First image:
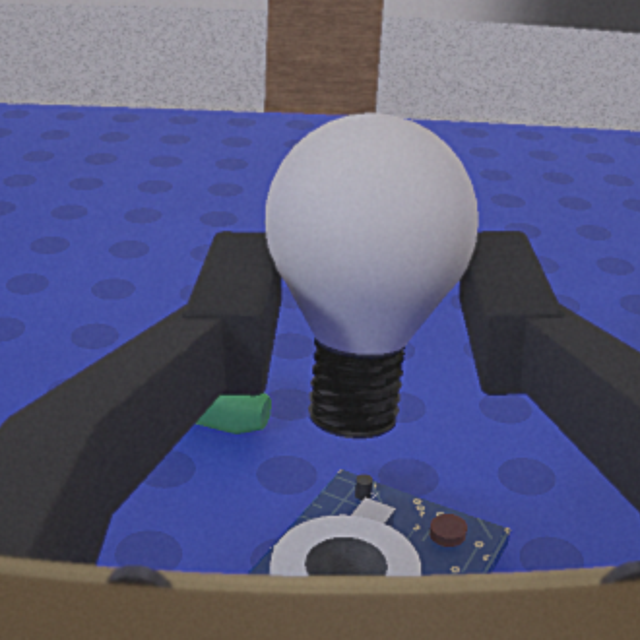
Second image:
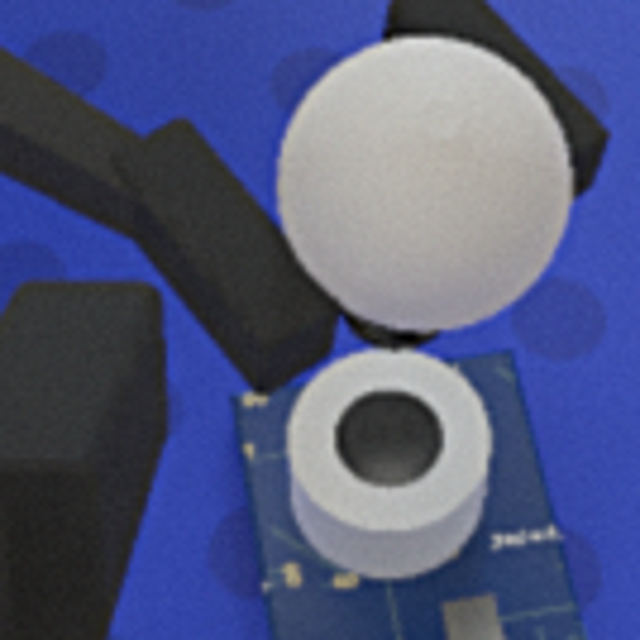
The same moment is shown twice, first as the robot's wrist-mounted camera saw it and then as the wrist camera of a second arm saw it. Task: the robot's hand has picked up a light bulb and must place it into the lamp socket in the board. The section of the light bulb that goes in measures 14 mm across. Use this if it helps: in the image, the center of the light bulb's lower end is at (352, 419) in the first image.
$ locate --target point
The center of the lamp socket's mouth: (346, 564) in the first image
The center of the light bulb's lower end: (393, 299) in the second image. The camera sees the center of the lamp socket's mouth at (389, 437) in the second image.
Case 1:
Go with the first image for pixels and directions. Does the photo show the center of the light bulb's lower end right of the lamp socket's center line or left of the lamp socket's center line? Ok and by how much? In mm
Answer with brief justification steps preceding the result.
Bottom at (352, 419), lamp socket at (346, 564)
Gap along the axis ≈ 33.1 mm
Pushed straight in, it lands at (341, 568)
Its miss has a component of 4.5 px left
Scale that way ≈ 5.77 px/mm
Offset = 4.5 / 5.77 = 0.8 mm
=> Left, 0.8 mm
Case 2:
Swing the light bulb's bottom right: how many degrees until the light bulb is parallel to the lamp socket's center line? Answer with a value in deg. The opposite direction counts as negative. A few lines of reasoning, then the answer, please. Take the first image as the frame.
Bottom at (352, 419)
30 mm back along its center line: (370, 231)
If it were straight, that would be at (365, 243)
The difference has a component of 3.9 px right
At about 7.14 px/mm, that's 3.9 / 7.14 = 0.5 mm
Its back end leans asin(0.5 / 30) = 1° that way, so its bottom points left
=> +1
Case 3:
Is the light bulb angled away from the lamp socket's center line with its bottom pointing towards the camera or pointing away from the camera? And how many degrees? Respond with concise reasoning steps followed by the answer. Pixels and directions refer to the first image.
If it were straight, the light bulb would be seen about 53° from end-on
It's seen about 63° from end-on
Its back end leans 63 - 53 = 10° away from the camera, so its bottom points towards the camera
=> Towards, 10°
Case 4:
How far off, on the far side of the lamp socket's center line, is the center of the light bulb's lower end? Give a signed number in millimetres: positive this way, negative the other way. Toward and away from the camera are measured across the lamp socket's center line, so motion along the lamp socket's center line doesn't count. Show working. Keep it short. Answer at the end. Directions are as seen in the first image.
The first image: bottom at (352, 419), lamp socket at (346, 564)
The second image: bottom at (393, 299), lamp socket at (389, 437)
Let g be the gap along the axis, d the offset away from the first image's camera, and s the offset to the right in the first image
s ≈ -0.8 mm
In the first image it looks 22.4 mm out along the axis: 0.7 g + 0.71 d = 22.4
In the second image it looks 16.0 mm out along the axis: 0.45 g - 0.71 d - 0.54 s = 16.0
Solving: g = 33.0 mm, d = -1.0 mm
=> -1.0
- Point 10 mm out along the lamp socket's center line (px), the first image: (349, 524)
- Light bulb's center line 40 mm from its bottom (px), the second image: (433, 149)
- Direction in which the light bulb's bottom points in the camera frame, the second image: [-0.12, 0.44, 0.89]
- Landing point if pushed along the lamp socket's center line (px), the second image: (389, 428)
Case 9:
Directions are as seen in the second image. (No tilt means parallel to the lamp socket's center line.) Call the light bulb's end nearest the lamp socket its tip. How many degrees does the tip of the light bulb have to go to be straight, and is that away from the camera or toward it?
8°, toward the camera
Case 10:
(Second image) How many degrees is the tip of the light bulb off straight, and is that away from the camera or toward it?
8°, away from the camera
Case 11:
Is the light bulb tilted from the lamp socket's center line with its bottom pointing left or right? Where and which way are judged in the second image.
Left
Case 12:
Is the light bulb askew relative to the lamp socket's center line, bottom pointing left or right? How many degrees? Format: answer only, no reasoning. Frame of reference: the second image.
Left, 5°
